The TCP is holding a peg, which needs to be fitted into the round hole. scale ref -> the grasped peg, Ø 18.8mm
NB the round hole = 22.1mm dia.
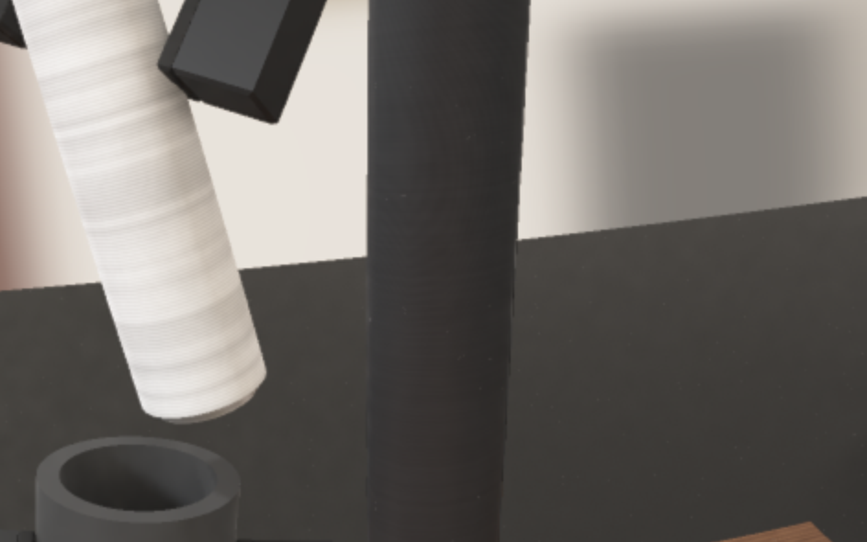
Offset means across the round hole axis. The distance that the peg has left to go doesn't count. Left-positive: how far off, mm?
-9 mm

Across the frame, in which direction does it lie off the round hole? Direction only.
right

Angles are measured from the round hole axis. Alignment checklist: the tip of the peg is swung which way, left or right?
right

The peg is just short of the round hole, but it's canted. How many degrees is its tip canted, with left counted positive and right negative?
-19°

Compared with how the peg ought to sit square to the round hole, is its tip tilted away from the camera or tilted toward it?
Away from the camera

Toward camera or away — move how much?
10 mm toward the camera.

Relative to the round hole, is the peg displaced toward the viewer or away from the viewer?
Away from the viewer

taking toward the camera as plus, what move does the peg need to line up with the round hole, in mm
+10 mm
